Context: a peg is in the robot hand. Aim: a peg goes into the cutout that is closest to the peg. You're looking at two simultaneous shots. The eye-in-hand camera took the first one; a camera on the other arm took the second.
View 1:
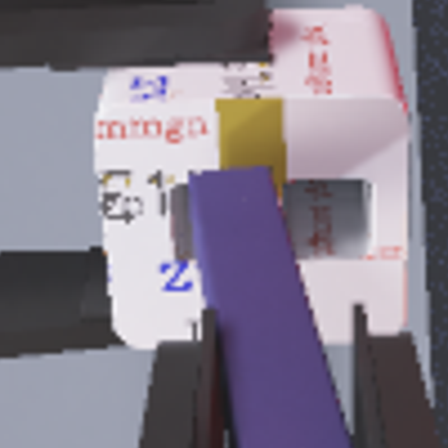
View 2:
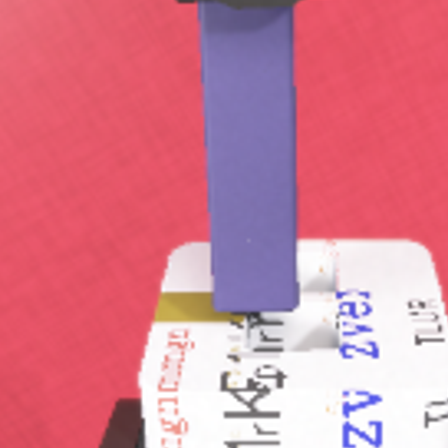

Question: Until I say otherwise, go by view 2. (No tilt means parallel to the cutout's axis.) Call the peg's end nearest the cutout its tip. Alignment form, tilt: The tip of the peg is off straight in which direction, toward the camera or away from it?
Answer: The tip is off straight by 7.0° toward the camera.
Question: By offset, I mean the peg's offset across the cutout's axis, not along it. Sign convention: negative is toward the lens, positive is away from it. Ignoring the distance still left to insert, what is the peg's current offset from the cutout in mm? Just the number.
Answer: 2
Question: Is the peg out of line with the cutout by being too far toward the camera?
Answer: No
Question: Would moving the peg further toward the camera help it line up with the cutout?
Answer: Yes
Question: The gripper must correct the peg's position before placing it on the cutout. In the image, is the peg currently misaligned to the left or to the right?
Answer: To the left
